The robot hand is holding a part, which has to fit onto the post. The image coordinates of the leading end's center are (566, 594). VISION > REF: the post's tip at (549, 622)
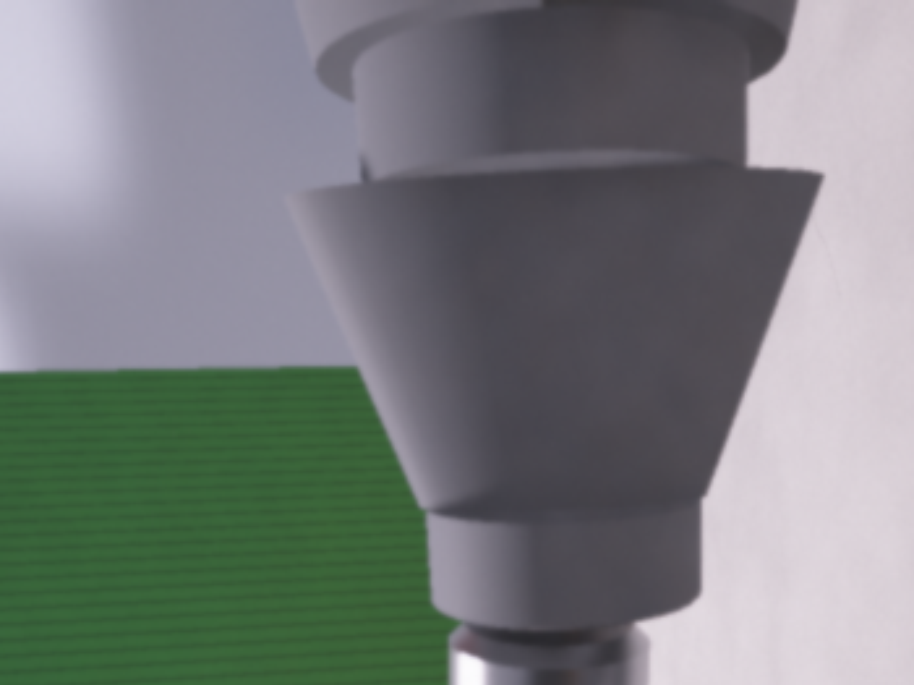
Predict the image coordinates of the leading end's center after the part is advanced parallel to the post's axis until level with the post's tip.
(566, 622)
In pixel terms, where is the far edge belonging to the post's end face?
(550, 601)
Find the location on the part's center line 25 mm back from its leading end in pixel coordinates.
(559, 376)
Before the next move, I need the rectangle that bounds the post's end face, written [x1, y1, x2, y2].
[465, 601, 634, 646]
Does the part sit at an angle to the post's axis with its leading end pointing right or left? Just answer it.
Right
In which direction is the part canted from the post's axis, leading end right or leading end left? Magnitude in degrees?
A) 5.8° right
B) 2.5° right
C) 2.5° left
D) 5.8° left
B
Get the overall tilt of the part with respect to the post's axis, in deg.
2.5
